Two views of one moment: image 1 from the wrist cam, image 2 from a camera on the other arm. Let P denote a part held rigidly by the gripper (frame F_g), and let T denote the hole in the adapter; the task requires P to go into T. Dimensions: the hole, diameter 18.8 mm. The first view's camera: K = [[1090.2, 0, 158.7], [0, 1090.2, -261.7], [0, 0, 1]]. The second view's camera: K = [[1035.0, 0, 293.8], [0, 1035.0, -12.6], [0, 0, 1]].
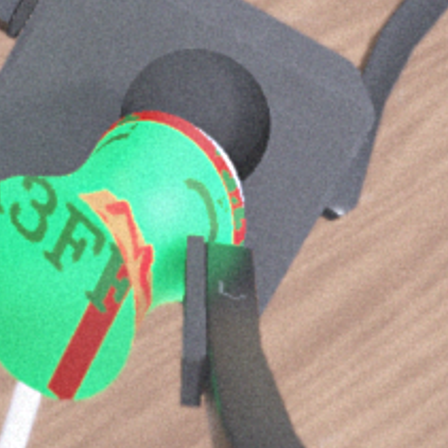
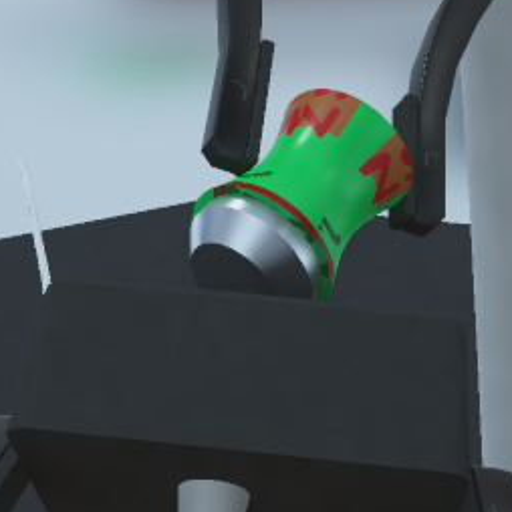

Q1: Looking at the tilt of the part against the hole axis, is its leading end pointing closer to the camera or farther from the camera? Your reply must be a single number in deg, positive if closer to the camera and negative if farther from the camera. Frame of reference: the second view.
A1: +11
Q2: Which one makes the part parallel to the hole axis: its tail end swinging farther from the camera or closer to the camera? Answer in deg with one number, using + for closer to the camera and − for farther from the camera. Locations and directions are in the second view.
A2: +11
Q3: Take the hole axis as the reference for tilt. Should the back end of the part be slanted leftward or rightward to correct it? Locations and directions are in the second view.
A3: It should be slanted leftward.
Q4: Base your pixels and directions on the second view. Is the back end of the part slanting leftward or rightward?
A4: It slants rightward.
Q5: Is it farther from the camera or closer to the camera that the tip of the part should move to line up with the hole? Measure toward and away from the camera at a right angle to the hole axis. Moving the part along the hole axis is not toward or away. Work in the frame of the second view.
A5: Closer
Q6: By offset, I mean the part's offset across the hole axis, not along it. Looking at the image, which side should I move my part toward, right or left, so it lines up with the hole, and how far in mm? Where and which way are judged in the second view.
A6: Right, 1.1 mm
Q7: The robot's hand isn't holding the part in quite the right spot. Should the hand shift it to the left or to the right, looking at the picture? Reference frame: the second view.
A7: It should shift it to the right.
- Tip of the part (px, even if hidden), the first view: (189,186)
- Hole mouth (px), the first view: (195,123)
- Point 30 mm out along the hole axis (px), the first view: (192,242)
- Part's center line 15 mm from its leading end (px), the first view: (118,235)
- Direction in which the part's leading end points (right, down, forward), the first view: [0.52, 0.01, 0.85]
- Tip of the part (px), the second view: (233,285)
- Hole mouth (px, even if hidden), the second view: (235,340)
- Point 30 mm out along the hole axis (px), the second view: (266,120)
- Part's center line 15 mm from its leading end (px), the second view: (297,208)
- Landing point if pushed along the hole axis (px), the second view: (223,353)
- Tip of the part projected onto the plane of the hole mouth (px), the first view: (190,156)
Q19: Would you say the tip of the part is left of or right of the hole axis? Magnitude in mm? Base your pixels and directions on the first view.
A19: 0.5 mm left
